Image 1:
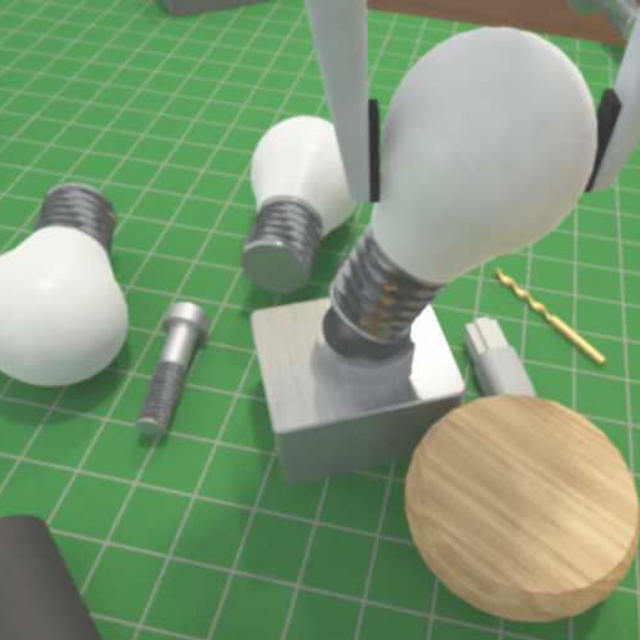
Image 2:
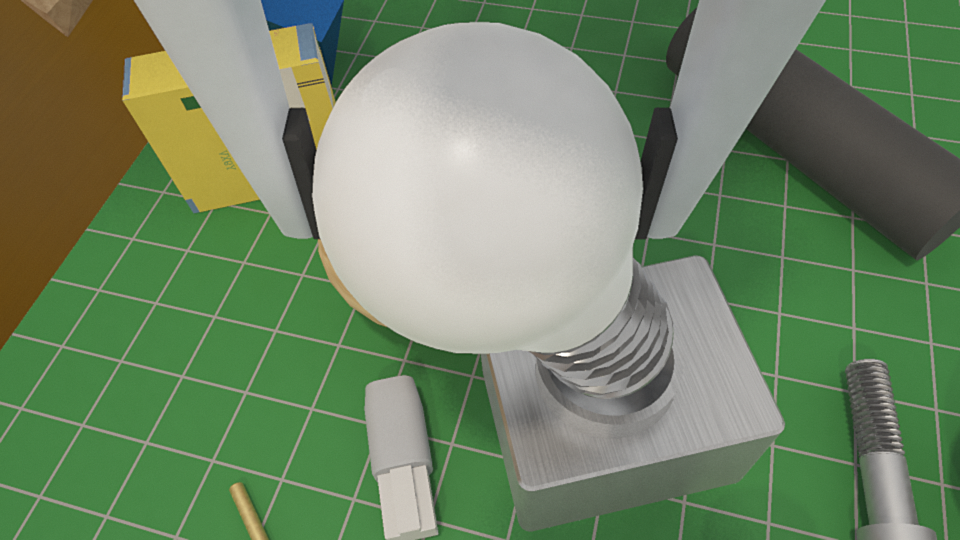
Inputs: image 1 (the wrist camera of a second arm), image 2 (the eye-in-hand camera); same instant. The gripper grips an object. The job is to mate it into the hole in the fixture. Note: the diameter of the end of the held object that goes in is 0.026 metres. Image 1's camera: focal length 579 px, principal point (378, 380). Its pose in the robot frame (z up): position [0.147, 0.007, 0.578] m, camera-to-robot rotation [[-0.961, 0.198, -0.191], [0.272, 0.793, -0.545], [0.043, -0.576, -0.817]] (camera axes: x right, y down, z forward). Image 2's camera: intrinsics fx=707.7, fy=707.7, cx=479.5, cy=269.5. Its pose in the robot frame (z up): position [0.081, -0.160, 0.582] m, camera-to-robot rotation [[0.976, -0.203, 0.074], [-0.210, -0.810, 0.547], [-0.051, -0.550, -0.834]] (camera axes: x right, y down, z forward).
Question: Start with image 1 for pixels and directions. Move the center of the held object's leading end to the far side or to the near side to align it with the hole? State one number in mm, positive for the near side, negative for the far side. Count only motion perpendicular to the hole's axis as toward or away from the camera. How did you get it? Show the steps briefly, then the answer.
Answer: Image 1: bottom at (368, 308), hole at (367, 326)
Image 2: bottom at (612, 340), hole at (609, 355)
Let g be the gap along the axis, d the offset away from image 1's camera, and s the offset to the right in image 1
s ≈ 0.1 mm
In image 1 it looks 4.9 mm out along the axis: 0.65 g + 0.76 d = 4.9
In image 2 it looks 3.1 mm out along the axis: 0.46 g - 0.87 d - 0.18 s = 3.1
Solving: g = 7.2 mm, d = 0.2 mm
Final answer: 0.2

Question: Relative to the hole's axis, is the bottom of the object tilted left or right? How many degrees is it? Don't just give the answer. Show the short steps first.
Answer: Bottom at (368, 308)
50 mm back along its center line: (472, 167)
If it were straight, that would be at (374, 149)
The difference has a component of 100.7 px right
At about 4.57 px/mm, that's 100.7 / 4.57 = 22.0 mm
Its rear end leans asin(22.0 / 50) = 26° that way, so its bottom points left
Final answer: 26 deg left

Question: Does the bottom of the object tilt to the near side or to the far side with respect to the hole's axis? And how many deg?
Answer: 4 deg to the near side

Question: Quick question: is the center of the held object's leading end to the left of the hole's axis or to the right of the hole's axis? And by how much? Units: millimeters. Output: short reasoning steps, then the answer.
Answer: Bottom at (368, 308), hole at (367, 326)
Gap along the axis ≈ 7.2 mm
Pushed straight in, it lands at (367, 325)
Its miss has a component of 0.2 px right
Scale that way ≈ 3.41 px/mm
Offset = 0.2 / 3.41 = 0.1 mm
Final answer: 0.1 mm right
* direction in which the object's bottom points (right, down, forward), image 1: [-0.48, 0.55, 0.68]
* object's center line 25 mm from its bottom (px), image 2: (562, 284)
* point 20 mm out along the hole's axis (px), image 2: (620, 306)
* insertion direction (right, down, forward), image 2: [0.05, 0.55, 0.83]
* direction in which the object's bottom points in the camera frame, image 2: [0.49, 0.46, 0.74]
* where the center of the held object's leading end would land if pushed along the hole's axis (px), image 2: (608, 356)

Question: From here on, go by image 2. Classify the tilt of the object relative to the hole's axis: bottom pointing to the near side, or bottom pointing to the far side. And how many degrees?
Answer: 10 deg to the far side

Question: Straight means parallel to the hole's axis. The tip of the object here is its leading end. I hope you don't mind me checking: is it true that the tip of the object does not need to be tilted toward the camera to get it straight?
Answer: No
